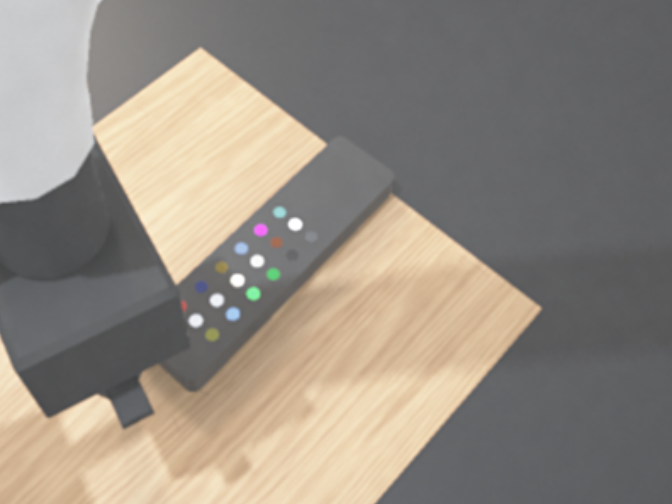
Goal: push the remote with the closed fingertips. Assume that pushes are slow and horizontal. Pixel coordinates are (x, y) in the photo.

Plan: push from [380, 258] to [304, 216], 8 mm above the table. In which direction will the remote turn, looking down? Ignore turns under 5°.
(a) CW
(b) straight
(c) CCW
c
